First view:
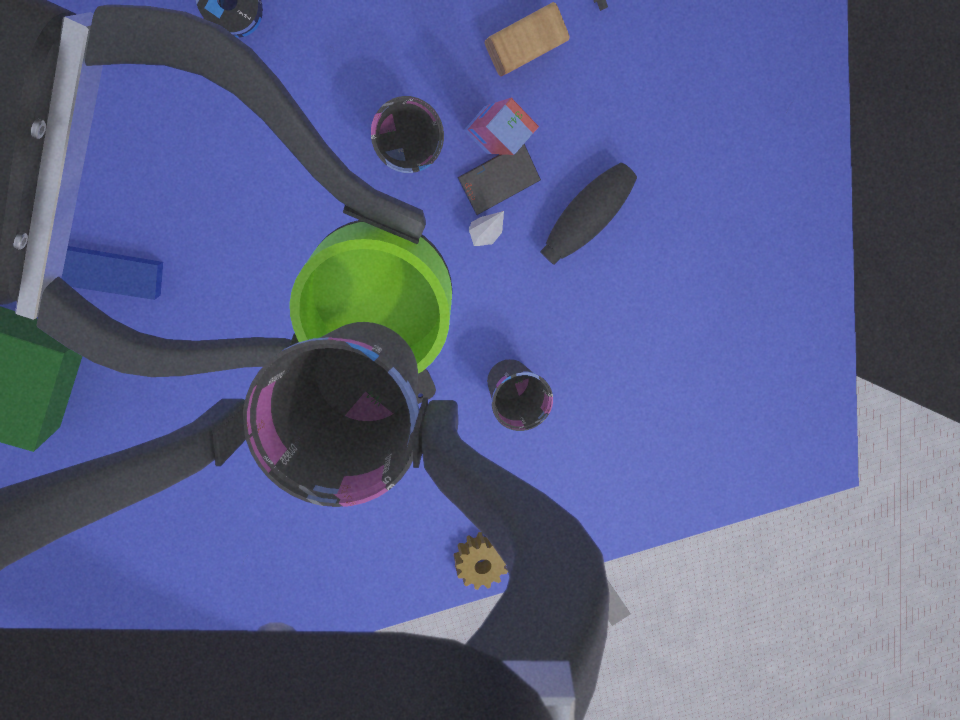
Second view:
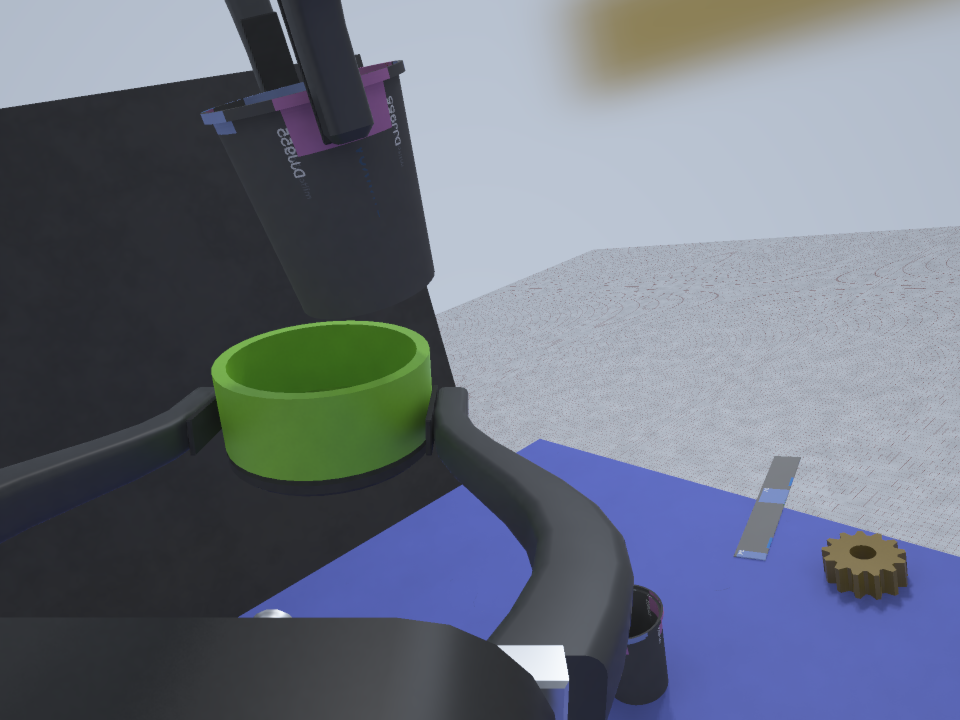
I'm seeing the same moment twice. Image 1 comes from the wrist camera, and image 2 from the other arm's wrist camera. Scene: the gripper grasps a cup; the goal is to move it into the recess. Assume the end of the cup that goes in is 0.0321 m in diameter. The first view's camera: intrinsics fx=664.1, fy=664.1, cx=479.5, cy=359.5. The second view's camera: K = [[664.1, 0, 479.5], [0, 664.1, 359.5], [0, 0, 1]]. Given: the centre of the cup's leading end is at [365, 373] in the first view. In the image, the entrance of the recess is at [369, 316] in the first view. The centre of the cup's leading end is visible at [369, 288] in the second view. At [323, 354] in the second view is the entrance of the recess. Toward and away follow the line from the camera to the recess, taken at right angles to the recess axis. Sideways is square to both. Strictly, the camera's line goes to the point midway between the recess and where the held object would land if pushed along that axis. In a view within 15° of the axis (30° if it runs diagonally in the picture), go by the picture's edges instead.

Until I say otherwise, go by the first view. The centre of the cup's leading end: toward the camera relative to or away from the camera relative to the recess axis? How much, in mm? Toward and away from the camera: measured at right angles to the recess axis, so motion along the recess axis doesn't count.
Away, 11.7 mm

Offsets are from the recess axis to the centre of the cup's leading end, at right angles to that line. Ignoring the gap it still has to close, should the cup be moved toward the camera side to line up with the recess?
Yes

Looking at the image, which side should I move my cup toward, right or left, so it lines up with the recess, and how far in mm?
Left, 4.4 mm

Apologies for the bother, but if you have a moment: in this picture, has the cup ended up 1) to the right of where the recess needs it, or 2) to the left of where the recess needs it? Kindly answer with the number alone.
1

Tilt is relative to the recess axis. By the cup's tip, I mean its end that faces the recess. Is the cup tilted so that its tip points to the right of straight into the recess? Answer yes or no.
yes

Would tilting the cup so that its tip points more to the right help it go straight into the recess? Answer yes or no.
no

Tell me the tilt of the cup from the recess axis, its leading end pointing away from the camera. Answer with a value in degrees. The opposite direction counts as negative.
11.8
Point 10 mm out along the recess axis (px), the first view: [364, 329]
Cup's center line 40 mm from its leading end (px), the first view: [336, 417]
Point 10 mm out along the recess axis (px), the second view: [318, 314]
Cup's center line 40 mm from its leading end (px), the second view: [312, 114]
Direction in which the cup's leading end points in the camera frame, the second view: [0.22, 0.86, 0.46]
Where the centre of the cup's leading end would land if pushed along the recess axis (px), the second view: [374, 345]
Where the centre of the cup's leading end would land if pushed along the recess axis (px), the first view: [372, 352]
